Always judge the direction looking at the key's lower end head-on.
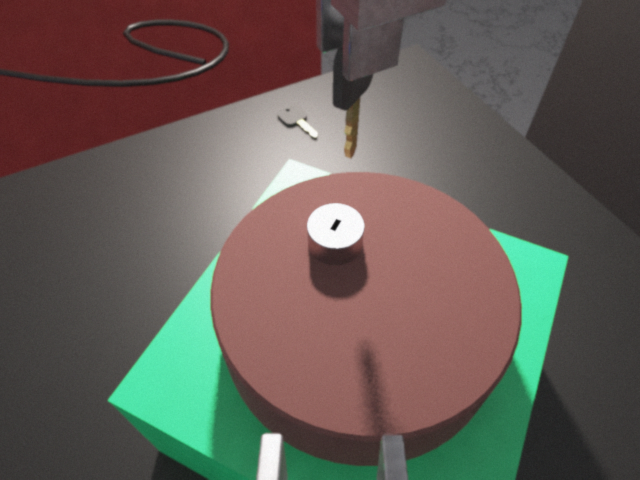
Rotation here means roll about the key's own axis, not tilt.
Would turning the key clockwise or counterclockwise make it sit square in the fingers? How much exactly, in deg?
Counterclockwise, 31°
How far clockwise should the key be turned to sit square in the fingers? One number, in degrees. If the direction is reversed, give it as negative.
-31
